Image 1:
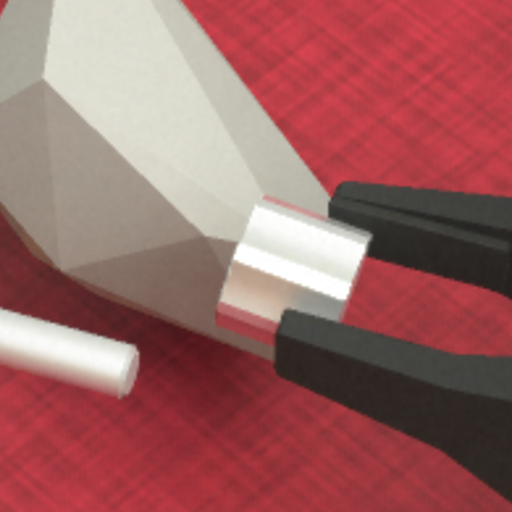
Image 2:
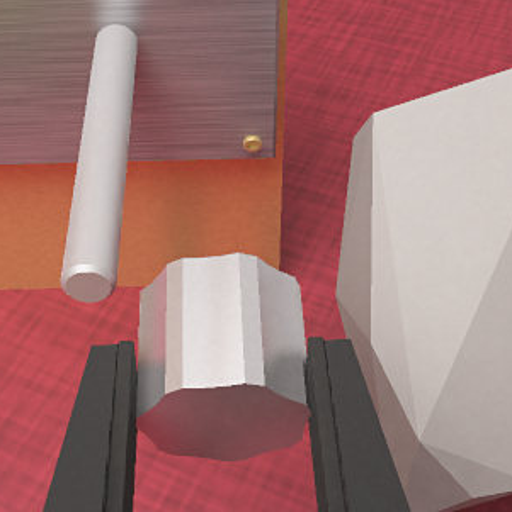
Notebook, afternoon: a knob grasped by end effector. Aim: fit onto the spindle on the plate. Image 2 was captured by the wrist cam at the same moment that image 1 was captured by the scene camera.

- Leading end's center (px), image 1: (237, 258)
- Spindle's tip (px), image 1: (131, 373)
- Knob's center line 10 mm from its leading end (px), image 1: (296, 279)
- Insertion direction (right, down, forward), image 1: [-0.94, -0.28, 0.20]
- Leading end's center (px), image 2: (220, 296)
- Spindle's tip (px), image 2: (88, 287)
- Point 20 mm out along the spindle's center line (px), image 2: (75, 397)
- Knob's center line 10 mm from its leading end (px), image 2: (222, 362)
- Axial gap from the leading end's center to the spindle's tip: 10.7 mm
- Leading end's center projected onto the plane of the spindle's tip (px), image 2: (218, 241)
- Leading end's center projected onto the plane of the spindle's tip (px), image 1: (174, 241)
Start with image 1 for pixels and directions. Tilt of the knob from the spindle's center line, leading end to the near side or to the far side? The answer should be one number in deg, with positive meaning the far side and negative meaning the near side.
-7
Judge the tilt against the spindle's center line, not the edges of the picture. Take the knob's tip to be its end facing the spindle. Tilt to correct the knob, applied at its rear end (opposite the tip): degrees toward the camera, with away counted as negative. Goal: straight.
7°
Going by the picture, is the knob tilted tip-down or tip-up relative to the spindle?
tip-up
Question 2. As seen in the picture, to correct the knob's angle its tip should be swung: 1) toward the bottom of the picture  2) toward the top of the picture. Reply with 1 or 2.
1
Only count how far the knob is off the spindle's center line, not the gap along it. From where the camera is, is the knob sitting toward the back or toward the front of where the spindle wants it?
back
